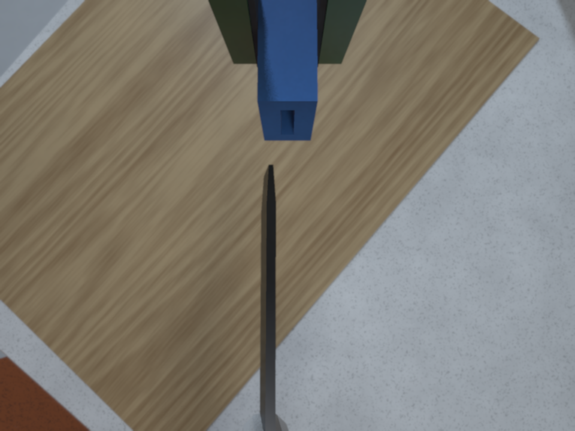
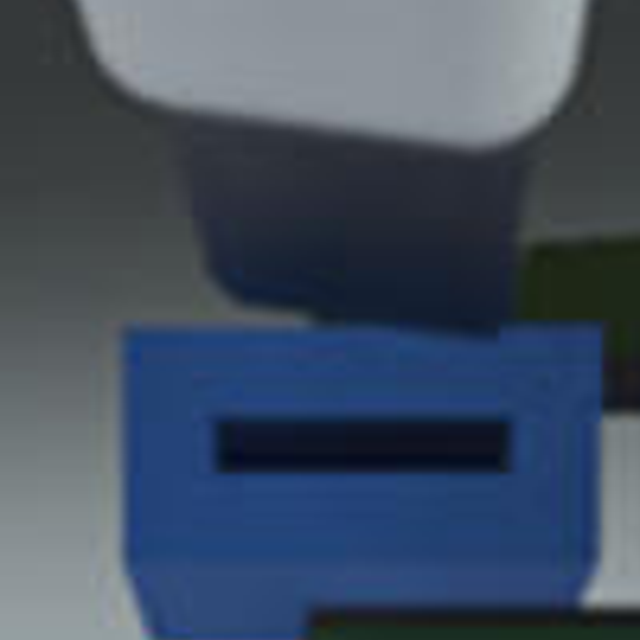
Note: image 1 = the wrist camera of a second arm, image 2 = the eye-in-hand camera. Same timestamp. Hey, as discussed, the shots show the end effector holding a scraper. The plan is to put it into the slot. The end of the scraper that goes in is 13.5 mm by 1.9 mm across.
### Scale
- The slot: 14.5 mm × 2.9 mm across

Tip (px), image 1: (268, 170)
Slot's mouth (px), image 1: (287, 123)
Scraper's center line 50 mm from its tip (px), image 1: (267, 412)
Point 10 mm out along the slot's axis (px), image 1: (287, 167)
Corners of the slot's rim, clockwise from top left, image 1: (280, 110), (294, 110), (293, 134), (281, 134)
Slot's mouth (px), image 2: (360, 444)
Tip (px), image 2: (367, 314)
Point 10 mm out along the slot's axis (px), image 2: (362, 408)
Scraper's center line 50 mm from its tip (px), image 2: (340, 19)
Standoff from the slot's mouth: 11 mm
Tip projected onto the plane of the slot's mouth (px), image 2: (365, 359)
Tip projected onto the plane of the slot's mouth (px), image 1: (268, 123)
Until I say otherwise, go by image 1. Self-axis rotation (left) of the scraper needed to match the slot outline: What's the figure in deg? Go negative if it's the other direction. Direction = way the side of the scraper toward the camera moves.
8
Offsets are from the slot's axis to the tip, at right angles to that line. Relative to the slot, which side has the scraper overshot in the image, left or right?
Left
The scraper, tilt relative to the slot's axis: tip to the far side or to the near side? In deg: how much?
Near side, 2°
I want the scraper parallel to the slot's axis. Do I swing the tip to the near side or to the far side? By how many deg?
Far side, 2°
